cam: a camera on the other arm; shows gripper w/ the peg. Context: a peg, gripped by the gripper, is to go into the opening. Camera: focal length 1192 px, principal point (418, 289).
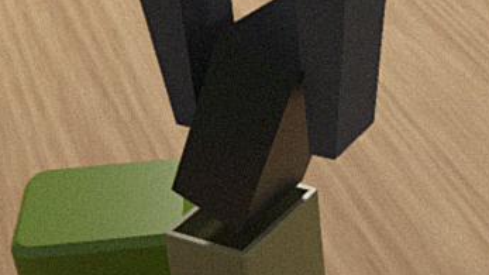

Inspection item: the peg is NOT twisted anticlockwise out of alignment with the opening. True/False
False
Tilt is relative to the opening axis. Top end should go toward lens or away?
away
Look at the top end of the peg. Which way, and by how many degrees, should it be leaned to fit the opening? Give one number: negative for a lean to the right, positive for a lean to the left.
+21°
